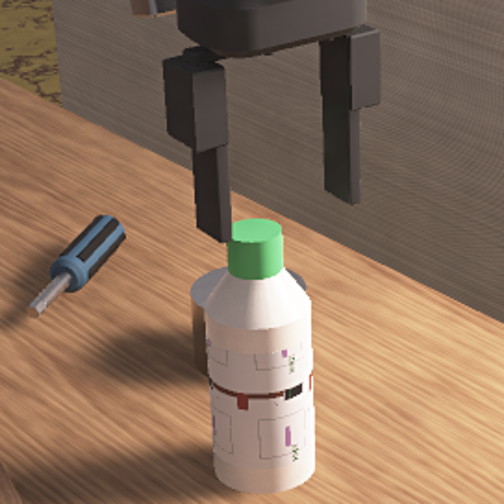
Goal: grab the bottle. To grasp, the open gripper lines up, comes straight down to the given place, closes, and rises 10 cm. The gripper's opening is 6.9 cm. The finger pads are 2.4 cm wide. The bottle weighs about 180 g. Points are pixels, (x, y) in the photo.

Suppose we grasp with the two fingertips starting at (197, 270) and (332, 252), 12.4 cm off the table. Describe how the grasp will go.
It's held firmly, and lifts cleanly.
